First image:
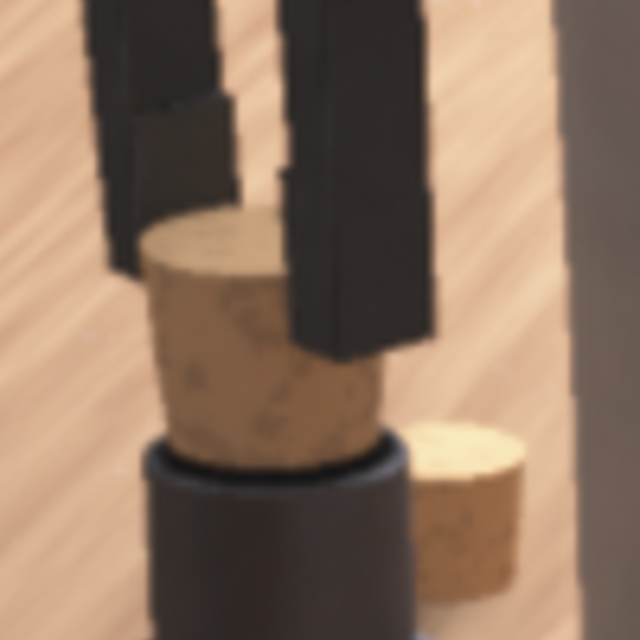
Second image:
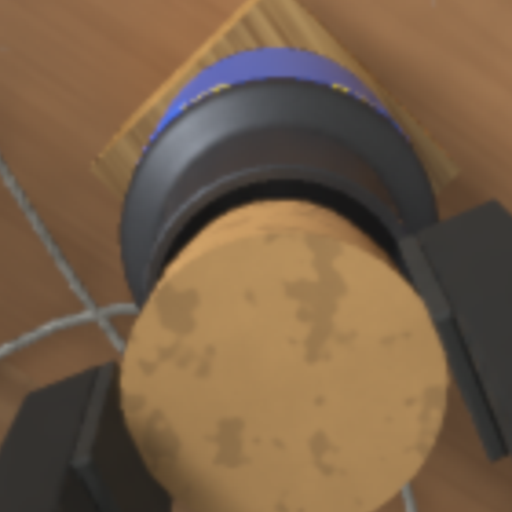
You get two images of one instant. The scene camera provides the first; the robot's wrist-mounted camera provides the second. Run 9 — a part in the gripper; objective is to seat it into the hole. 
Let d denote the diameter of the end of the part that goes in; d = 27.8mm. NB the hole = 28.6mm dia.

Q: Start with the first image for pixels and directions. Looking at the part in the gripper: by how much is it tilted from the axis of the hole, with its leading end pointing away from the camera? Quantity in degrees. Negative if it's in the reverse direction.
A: 0
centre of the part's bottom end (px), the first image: (273, 433)
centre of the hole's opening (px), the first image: (275, 449)
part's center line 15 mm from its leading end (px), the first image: (268, 313)
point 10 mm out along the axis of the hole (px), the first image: (272, 369)
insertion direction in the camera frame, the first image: [0.09, 0.96, 0.26]
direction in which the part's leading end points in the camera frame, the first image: [0.09, 0.96, 0.26]
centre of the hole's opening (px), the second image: (284, 305)
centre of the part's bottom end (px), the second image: (281, 312)
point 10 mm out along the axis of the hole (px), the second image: (285, 334)
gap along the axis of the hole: 0.002 m
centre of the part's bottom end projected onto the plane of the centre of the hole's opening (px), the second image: (280, 307)
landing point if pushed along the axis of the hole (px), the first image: (273, 448)
